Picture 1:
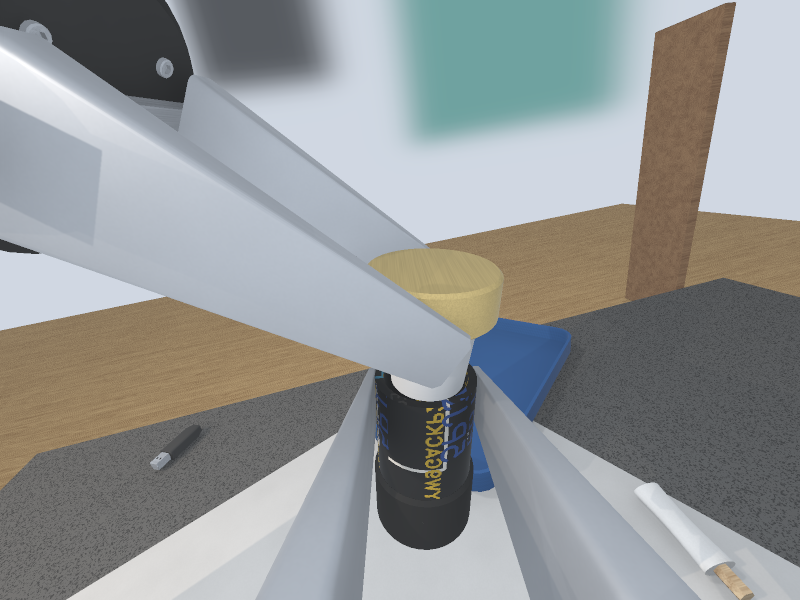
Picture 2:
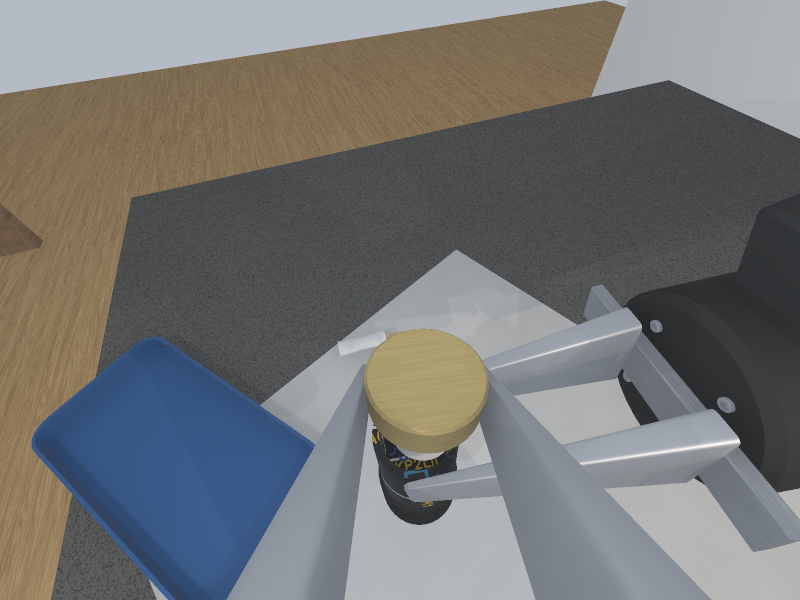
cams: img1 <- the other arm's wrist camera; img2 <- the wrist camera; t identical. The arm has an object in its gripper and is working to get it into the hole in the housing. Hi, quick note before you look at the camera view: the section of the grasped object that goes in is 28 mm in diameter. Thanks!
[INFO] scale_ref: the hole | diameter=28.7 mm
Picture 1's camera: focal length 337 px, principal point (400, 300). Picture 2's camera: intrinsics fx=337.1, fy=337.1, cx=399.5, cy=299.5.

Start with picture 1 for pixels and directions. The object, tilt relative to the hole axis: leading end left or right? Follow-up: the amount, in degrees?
Left, 1 degree
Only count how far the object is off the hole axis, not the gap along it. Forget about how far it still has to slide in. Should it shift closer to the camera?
No
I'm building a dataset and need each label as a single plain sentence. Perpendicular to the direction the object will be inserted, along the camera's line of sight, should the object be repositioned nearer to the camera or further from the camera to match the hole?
It should be repositioned further from the camera.
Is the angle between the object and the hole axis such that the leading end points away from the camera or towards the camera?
Away
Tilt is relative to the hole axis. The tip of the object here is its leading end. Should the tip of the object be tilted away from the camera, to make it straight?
No
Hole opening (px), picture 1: (425, 374)
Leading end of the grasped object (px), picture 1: (427, 376)
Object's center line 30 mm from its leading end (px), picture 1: (431, 293)
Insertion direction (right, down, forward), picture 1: [0.01, 0.93, 0.37]
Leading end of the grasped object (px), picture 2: (421, 429)
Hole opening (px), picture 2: (415, 431)
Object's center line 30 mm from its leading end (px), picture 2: (425, 387)
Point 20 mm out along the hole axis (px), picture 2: (413, 407)
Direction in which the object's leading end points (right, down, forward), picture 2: [0.01, 0.73, 0.69]
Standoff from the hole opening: 0.8 mm
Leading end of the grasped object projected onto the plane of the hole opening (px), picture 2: (421, 430)
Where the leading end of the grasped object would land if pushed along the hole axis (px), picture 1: (427, 378)
